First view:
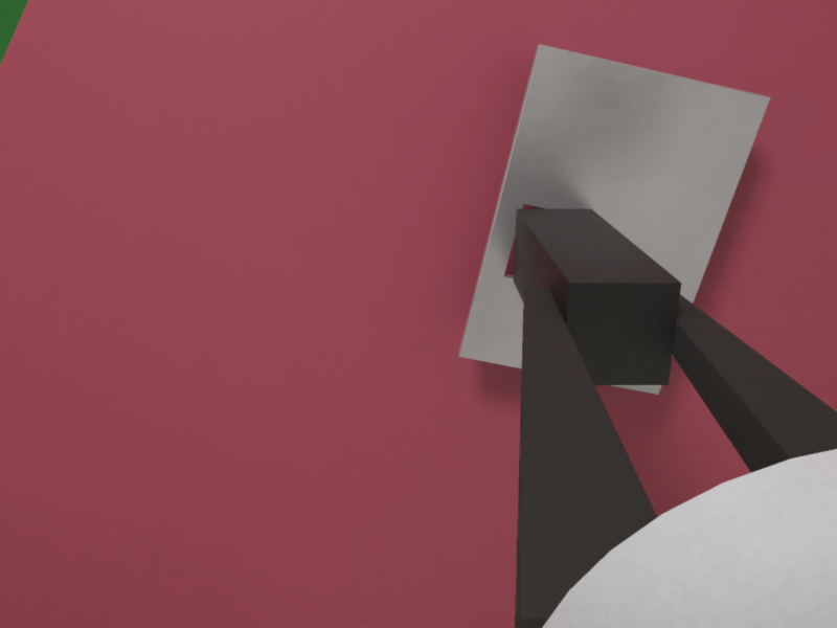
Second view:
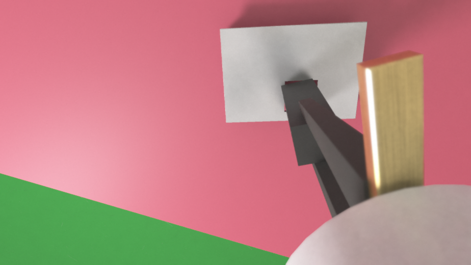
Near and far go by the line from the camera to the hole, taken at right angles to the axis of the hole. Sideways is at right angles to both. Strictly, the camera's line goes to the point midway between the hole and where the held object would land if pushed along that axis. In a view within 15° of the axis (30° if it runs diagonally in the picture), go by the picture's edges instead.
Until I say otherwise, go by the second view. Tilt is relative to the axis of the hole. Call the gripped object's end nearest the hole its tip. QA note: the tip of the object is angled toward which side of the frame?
Right

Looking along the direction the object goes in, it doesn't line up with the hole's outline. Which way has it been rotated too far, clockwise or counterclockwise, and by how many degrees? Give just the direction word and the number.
counterclockwise 12.0

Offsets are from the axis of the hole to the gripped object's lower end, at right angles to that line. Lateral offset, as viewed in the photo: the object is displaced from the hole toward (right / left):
Left
